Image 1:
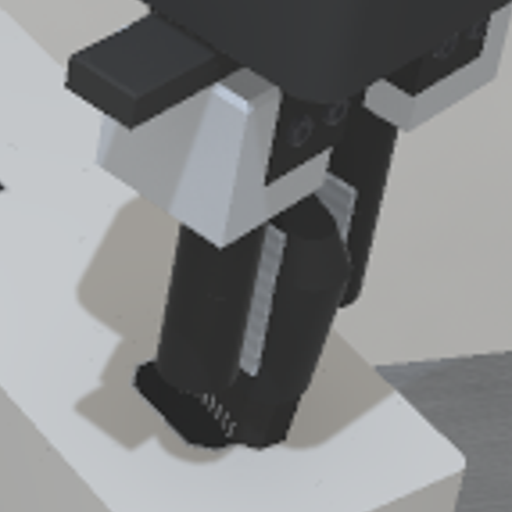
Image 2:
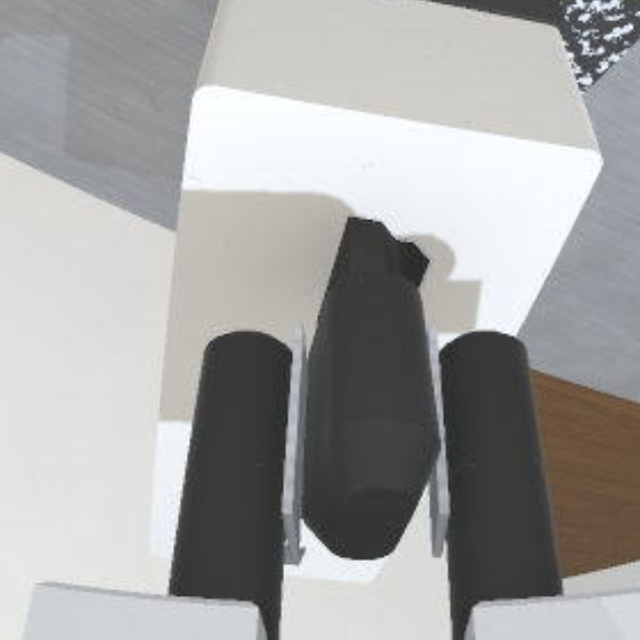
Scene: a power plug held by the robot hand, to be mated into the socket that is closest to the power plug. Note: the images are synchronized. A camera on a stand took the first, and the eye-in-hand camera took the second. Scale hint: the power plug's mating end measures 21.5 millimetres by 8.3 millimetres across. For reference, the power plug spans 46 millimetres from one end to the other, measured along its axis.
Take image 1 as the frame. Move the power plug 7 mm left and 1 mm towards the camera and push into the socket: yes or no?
No. Tilt the power plug's back end 5.2° left and 6.0° away from the camera, pivoting on its tip. Then make that move, and push it straight in.
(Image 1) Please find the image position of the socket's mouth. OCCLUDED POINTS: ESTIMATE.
(182, 405)
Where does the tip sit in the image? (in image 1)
(227, 401)
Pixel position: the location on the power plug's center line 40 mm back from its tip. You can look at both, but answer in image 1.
(286, 229)
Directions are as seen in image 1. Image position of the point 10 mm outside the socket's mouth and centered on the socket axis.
(190, 358)
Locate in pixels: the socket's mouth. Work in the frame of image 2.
(390, 288)
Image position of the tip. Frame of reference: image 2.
(358, 274)
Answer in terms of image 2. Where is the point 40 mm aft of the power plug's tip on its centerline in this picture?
(369, 487)
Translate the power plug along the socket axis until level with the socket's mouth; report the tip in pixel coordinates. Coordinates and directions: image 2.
(358, 267)
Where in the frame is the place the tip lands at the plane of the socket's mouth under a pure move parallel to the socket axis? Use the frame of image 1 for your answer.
(225, 408)
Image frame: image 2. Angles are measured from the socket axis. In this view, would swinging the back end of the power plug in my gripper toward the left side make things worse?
No
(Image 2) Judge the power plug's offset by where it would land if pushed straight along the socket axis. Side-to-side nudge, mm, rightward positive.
5 mm
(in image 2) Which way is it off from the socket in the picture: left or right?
Left
